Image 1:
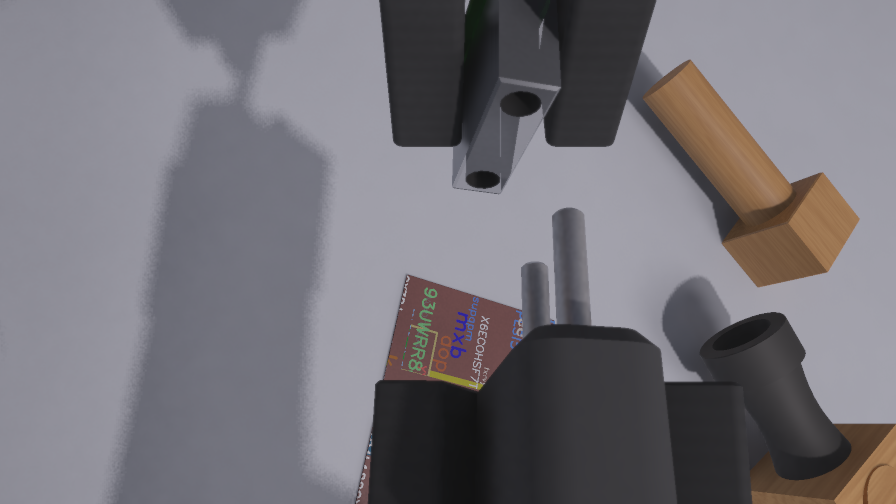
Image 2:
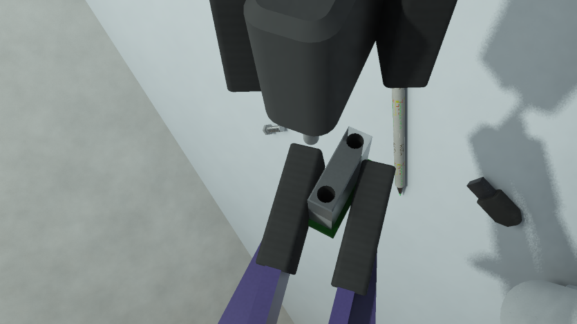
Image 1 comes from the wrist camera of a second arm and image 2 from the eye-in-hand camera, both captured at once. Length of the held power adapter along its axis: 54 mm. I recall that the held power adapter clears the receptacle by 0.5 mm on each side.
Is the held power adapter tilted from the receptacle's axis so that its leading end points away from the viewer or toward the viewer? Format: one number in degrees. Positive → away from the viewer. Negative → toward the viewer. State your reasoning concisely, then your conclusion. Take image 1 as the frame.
Leading end at (549, 241)
30 mm back along its center line: (558, 449)
If it were straight, that would be at (557, 448)
The difference has a component of 1.3 px away from the viewer
At about 1.31 px/mm, that's 1.3 / 1.31 = 1.0 mm
Its rear end leans asin(1.0 / 30) = 2° that way, so its leading end points toward the viewer
=> -2
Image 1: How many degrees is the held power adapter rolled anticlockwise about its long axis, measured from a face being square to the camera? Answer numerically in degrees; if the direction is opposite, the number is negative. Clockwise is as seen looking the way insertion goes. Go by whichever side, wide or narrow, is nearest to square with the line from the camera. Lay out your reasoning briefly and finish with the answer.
Across its leading end, its midline runs from (536, 240) to (563, 242)
Square to the camera, that would run from (535, 242) to (563, 240)
So it's rolled about 16° clockwise
=> -16
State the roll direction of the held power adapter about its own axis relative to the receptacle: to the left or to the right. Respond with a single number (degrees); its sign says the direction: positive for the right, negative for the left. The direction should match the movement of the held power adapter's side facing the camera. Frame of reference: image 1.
-5
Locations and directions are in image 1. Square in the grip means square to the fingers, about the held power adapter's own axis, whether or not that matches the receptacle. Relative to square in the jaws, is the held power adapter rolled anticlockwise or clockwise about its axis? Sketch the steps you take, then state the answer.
Across its leading end, its midline runs from (536, 240) to (563, 242)
Square in the fingers, that would run from (535, 243) to (563, 239)
So it's rolled about 25° clockwise
=> Clockwise
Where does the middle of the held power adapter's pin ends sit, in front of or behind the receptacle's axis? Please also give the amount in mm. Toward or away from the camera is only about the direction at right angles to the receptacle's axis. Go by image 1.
Behind, 12.5 mm
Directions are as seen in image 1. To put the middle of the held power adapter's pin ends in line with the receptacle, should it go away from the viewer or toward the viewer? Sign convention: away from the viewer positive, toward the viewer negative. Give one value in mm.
-12.5
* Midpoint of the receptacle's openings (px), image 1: (500, 145)
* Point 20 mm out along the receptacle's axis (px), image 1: (500, 277)
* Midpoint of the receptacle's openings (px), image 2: (340, 166)
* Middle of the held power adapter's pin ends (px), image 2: (324, 112)
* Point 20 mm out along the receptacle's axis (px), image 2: (343, 135)
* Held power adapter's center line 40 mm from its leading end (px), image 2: (324, 8)
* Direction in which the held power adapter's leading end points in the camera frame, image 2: [0.07, 0.43, 0.90]
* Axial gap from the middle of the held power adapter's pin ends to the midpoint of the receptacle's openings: 9.0 mm
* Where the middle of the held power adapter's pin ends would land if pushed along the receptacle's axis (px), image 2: (324, 126)
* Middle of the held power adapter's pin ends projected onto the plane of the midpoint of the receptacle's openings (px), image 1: (547, 189)
